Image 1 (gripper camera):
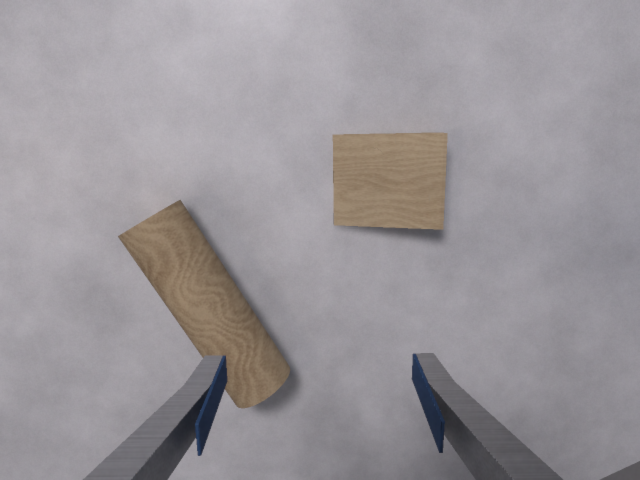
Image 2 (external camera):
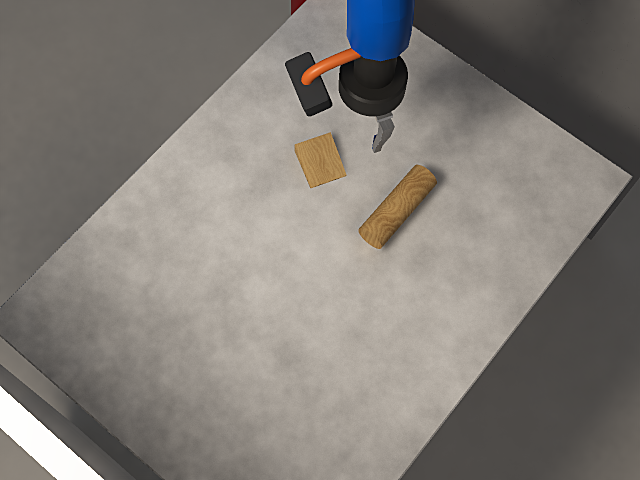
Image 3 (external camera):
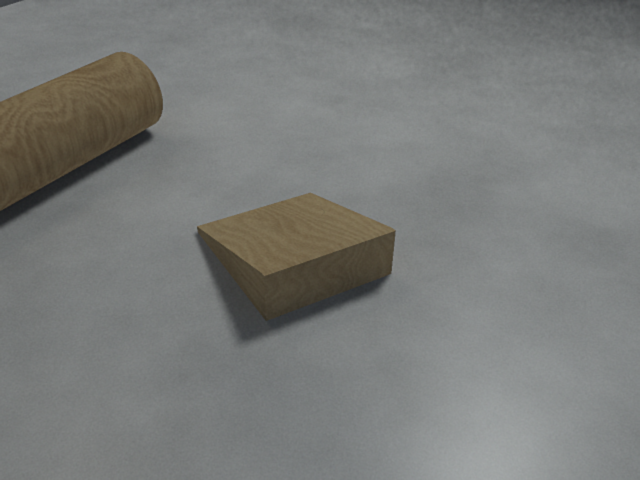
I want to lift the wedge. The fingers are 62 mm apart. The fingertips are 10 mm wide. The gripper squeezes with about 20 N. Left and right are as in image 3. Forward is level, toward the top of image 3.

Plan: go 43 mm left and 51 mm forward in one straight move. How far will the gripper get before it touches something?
All the way
